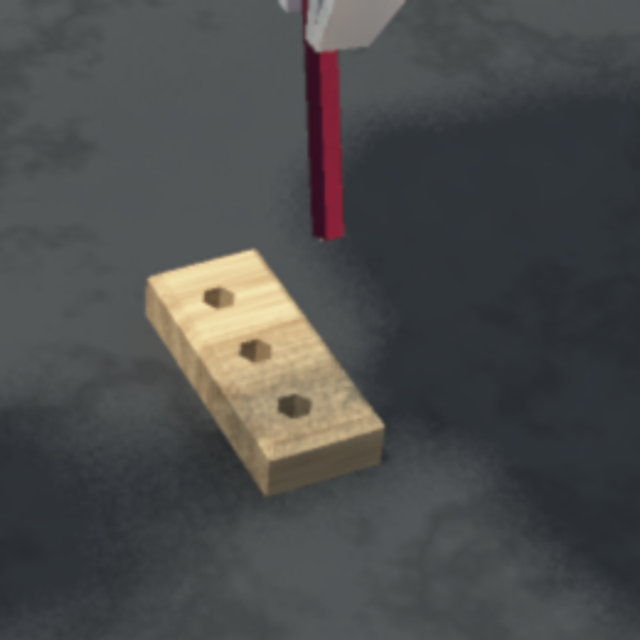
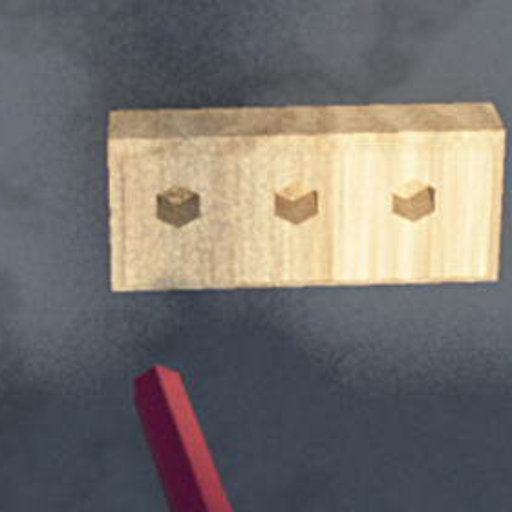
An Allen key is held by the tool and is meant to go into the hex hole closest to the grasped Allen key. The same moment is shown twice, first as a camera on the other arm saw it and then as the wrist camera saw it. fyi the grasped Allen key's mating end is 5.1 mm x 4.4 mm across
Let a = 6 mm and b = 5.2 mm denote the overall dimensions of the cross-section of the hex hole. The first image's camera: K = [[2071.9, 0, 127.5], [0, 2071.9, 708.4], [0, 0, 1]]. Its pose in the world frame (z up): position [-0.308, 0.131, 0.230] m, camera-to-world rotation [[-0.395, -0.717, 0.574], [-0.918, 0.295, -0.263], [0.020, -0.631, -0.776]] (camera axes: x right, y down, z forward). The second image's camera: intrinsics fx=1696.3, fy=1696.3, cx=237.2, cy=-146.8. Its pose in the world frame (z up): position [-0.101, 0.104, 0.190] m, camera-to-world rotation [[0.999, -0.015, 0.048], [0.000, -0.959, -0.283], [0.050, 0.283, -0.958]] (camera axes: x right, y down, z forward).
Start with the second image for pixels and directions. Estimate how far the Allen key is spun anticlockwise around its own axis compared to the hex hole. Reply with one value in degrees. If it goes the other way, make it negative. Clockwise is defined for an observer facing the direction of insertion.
0
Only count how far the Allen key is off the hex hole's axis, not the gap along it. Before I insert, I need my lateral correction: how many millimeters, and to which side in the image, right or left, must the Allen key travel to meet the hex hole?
3 mm, right
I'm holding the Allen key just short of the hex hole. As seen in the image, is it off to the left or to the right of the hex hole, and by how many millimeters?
To the left, 3 mm
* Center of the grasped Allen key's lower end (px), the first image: (327, 233)
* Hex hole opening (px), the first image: (294, 406)
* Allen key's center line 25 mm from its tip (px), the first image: (321, 67)
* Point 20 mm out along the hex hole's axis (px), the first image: (305, 305)
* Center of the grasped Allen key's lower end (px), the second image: (155, 386)
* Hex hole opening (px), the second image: (178, 206)
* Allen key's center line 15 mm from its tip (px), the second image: (186, 474)
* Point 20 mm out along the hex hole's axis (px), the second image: (181, 297)
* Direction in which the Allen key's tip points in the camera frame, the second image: [-0.23, -0.23, 0.94]
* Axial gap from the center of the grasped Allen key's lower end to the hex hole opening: 35 mm
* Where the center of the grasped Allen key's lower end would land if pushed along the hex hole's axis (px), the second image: (154, 212)
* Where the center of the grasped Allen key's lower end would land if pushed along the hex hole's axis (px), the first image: (306, 416)
